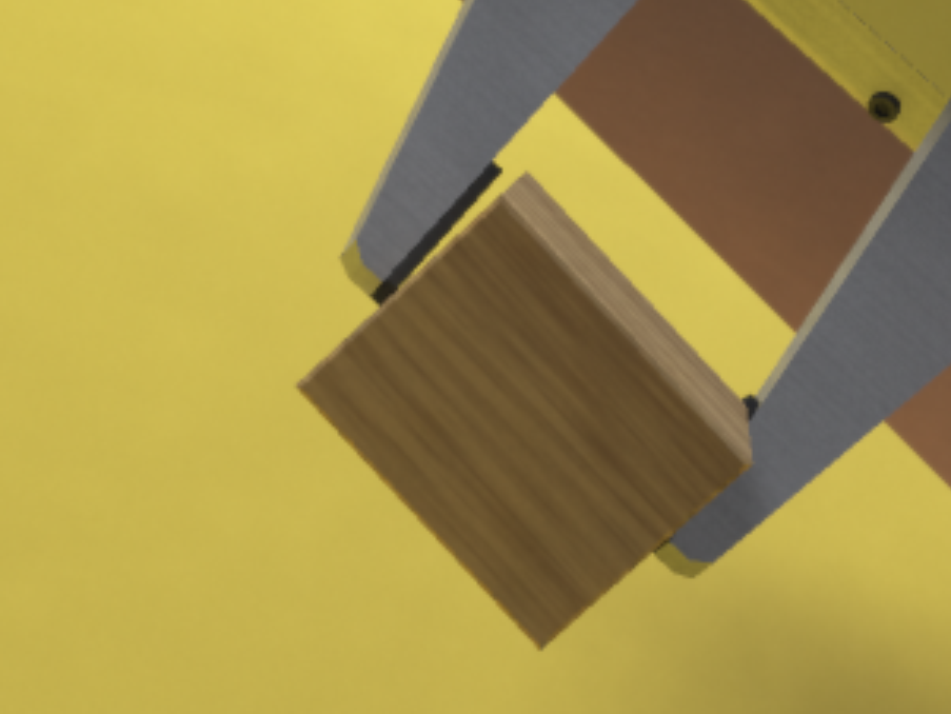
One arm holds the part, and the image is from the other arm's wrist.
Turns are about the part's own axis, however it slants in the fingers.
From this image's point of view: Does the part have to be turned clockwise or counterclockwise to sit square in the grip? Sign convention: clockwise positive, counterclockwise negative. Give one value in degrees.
-4.7

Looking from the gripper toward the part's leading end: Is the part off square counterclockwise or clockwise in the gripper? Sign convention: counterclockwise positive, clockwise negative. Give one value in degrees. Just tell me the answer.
4.7

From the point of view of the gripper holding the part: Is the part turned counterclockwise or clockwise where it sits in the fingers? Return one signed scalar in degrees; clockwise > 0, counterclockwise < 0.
-4.7

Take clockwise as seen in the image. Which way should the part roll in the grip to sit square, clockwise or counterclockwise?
Counterclockwise
